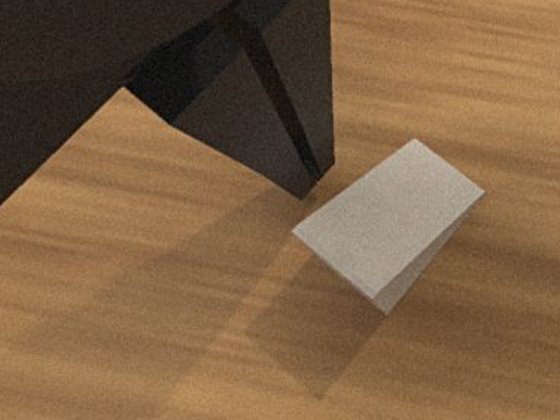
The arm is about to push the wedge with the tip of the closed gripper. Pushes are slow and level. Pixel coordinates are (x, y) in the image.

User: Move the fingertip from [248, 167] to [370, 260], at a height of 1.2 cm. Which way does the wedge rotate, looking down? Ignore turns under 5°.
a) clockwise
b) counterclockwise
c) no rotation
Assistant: b
